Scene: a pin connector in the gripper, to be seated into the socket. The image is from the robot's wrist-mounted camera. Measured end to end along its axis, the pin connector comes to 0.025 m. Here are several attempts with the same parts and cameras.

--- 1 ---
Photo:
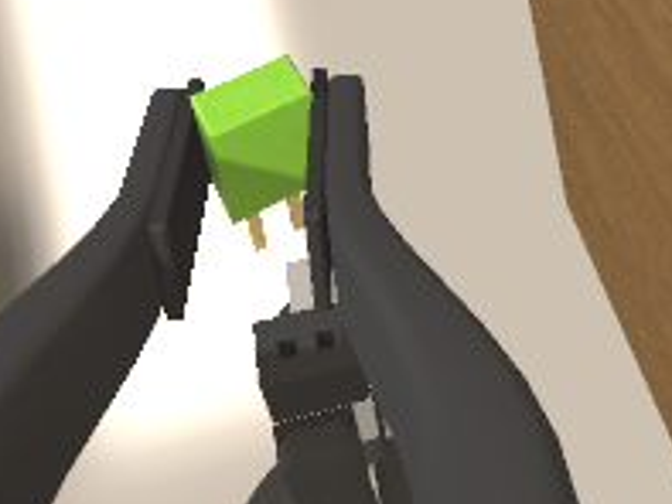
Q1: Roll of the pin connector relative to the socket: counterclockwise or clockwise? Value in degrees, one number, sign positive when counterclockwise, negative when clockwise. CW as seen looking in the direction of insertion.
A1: 17
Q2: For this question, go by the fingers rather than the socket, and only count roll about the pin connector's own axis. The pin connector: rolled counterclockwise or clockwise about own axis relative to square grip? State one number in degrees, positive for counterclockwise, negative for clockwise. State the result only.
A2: 26
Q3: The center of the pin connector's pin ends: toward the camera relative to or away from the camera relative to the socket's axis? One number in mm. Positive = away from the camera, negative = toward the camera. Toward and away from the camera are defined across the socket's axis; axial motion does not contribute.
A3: 2.0

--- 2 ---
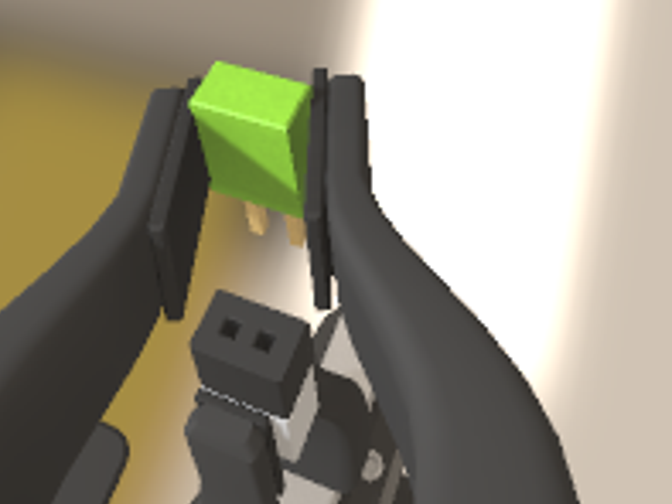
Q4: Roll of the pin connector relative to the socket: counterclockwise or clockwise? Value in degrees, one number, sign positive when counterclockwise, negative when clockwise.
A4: 0
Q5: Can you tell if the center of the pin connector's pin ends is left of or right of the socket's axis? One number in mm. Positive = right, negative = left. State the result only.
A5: 6.2
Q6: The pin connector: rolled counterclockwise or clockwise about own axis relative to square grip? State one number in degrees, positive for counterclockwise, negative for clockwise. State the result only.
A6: -23
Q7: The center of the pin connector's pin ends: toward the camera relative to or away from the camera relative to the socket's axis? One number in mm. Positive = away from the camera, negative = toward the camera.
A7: -2.2

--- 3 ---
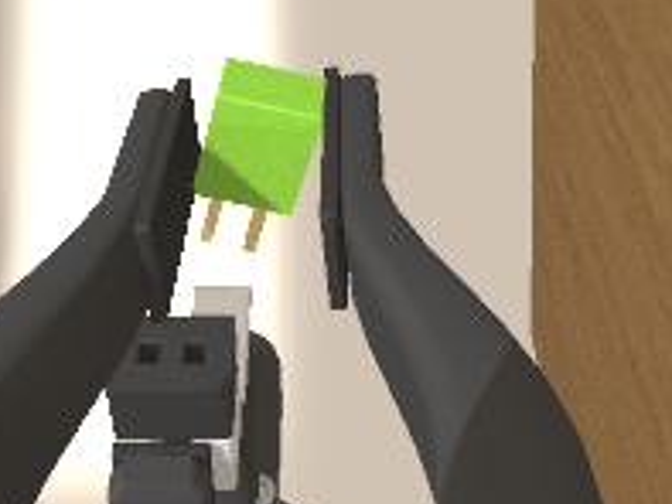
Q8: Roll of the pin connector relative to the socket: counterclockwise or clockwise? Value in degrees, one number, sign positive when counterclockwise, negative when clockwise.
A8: -5
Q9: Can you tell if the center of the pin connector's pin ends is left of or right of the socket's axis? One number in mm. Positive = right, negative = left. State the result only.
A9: 7.3
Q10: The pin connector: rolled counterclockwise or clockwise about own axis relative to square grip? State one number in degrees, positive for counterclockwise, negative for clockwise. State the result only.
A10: -4
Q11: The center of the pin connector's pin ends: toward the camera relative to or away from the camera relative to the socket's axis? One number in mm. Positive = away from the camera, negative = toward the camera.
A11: 7.6

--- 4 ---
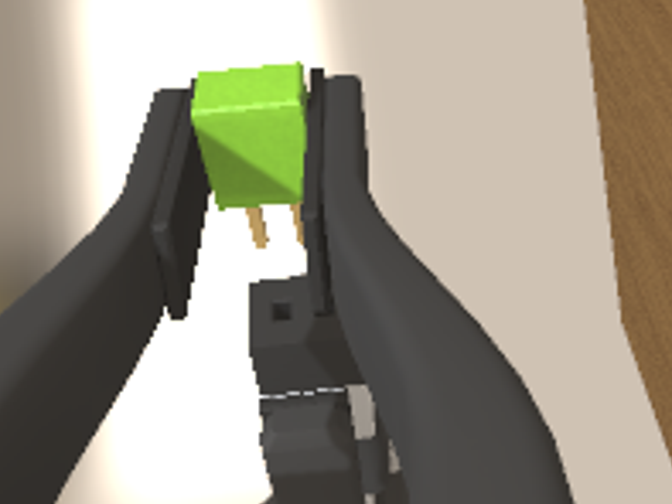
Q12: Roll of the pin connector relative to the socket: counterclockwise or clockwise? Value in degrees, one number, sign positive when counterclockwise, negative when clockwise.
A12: -3
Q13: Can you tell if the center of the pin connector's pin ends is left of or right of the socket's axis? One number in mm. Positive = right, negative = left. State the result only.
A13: -0.8
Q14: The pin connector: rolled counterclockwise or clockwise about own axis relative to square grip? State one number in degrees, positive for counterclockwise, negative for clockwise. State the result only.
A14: 0
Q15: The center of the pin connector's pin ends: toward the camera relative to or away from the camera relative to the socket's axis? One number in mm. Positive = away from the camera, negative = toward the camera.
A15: 2.0

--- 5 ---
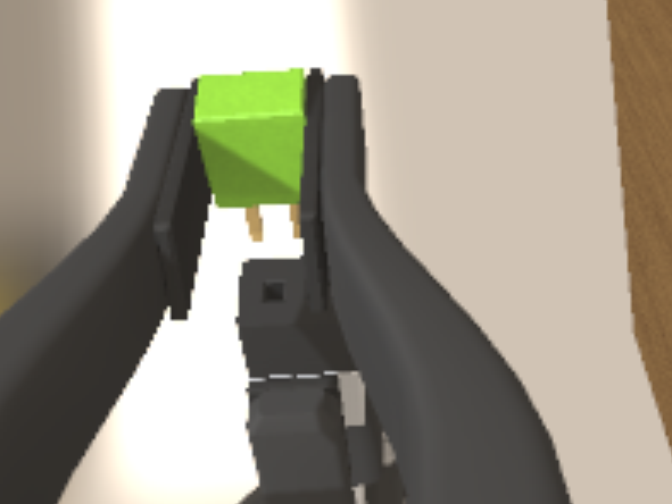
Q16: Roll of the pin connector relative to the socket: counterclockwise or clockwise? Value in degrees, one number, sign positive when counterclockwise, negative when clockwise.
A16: 0
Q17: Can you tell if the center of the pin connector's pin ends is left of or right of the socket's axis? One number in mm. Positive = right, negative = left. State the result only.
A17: -0.8
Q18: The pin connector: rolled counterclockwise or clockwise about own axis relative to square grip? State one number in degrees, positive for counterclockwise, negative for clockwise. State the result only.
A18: 0
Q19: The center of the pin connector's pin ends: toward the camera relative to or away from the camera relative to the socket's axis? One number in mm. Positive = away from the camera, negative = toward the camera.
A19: 3.4
